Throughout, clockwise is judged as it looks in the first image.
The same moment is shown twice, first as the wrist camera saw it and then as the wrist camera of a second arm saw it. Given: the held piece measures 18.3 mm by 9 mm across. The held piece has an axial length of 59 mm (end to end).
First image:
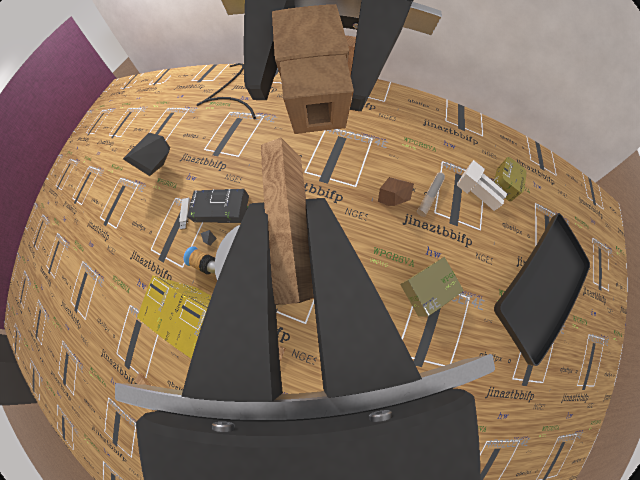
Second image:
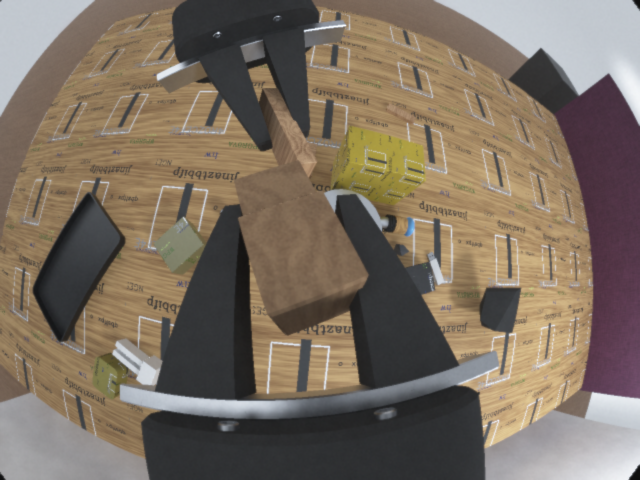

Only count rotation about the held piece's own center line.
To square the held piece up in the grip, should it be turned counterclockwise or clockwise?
Clockwise

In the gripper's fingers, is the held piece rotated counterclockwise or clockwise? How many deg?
23.3° counterclockwise
